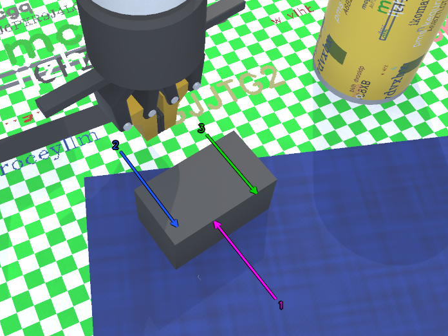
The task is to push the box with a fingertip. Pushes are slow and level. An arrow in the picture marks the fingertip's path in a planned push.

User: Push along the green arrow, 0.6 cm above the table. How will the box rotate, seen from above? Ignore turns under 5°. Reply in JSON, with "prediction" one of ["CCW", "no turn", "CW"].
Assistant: {"prediction": "CW"}
